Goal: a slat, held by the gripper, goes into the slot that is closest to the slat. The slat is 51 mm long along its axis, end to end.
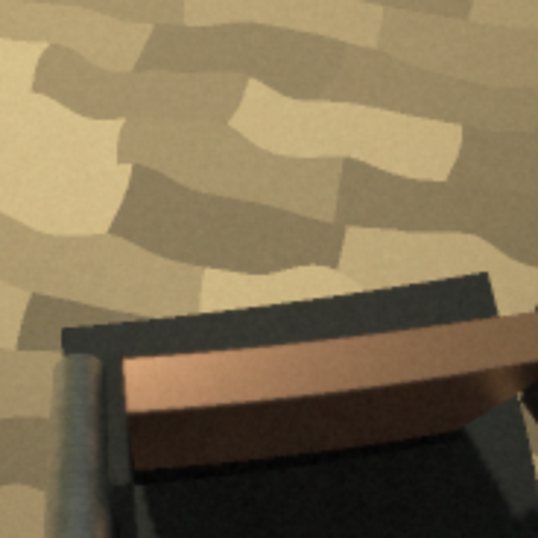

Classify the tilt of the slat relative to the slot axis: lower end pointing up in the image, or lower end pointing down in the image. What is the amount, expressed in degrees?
up, 2°
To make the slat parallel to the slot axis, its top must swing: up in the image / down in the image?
up
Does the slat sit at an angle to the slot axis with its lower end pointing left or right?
left
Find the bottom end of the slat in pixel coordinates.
(299, 435)
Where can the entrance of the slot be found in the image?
(296, 443)
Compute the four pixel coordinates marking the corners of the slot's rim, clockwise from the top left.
(128, 438), (452, 393), (462, 439), (132, 486)
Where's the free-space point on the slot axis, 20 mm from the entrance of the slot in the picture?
(300, 418)
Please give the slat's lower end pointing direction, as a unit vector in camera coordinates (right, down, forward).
[-0.04, 0.53, 0.85]
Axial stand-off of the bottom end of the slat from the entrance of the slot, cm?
Unclear when looking along the axis: roughly 0 to 1.3 cm. A look from the side would settle it.
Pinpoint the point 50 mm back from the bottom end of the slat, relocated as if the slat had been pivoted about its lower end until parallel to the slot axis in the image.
(314, 349)
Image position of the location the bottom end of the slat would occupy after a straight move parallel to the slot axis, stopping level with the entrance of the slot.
(298, 440)
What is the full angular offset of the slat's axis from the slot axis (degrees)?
7°
